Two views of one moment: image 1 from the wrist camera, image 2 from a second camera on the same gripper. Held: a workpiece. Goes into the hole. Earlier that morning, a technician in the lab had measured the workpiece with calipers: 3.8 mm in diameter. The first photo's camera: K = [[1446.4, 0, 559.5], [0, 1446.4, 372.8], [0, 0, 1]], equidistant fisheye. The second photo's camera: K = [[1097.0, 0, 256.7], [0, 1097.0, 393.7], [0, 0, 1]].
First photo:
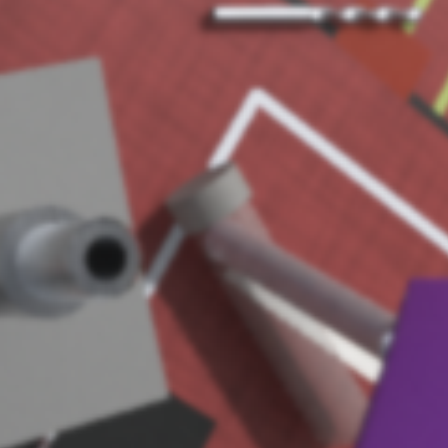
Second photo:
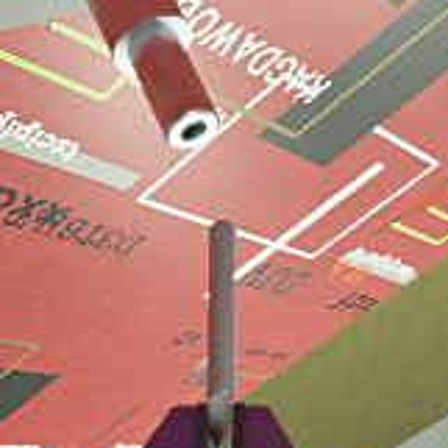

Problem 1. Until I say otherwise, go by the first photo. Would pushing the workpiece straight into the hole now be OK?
No. Tilt the workpiece's rear end 22.0° up in the image and 7.7° toward the camera, pivoting on its leading end. Shift the workpiece 0.0012 m down in the image and 0.0066 m toward the camera. Then push it straight in.
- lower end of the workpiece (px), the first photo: [219, 236]
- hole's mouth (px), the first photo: [105, 258]
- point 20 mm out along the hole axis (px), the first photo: [194, 252]
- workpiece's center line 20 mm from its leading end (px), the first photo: [352, 317]
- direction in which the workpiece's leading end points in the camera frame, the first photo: [-0.71, -0.40, 0.58]
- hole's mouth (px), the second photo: [193, 131]
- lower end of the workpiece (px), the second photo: [222, 225]
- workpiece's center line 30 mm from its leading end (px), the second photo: [220, 423]
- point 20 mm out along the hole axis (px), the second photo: [249, 246]
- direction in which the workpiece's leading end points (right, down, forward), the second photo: [0.00, -0.94, 0.35]
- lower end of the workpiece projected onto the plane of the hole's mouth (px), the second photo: [191, 159]
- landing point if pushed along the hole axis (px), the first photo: [165, 241]

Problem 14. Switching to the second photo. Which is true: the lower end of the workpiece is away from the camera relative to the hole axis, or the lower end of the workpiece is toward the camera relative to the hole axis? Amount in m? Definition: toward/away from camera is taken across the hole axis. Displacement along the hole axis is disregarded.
away, 0.0064 m

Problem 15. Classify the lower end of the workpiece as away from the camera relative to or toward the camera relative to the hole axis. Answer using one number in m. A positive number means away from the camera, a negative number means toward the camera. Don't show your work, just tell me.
+0.0064
